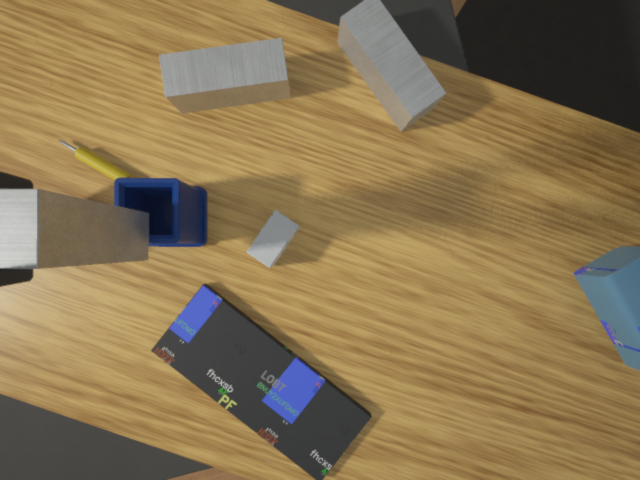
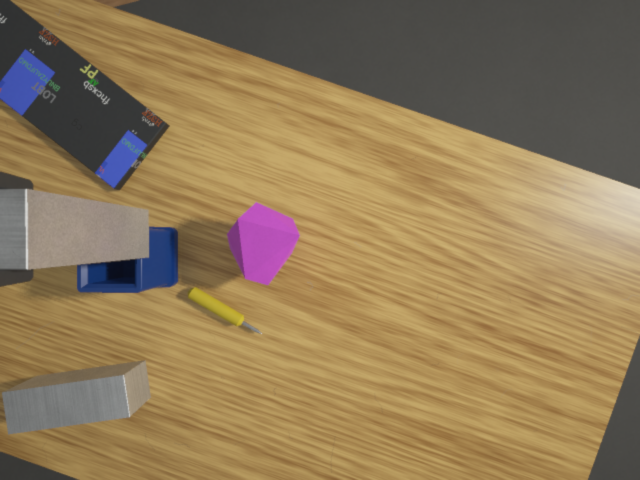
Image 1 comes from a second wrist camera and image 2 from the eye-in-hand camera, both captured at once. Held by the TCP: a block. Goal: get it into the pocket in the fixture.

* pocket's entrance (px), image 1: (146,210)
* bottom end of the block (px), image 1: (125,236)
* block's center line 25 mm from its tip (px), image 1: (94,234)
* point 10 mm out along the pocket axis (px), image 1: (136,208)
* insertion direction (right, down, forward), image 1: [-0.01, 0.01, 1.00]
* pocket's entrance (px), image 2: (108,260)
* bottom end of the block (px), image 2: (125,233)
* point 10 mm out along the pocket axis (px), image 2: (96,261)
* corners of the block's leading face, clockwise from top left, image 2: (102,209), (148,209), (149,257), (102,257)
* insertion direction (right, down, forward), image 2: [0.01, -0.01, 1.00]
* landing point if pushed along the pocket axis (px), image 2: (127,233)
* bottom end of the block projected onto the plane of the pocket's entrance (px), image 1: (127,236)
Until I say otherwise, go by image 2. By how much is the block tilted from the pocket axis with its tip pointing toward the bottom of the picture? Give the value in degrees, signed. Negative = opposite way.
0
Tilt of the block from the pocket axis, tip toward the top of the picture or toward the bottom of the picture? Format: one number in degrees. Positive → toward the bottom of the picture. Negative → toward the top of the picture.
0
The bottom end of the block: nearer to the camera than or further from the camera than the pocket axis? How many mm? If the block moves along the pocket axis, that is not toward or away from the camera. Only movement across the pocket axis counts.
10.4 mm nearer
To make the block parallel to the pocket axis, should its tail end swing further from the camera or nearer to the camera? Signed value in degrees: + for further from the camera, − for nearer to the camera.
-1
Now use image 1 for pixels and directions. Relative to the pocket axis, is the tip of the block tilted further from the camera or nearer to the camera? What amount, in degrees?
1° further
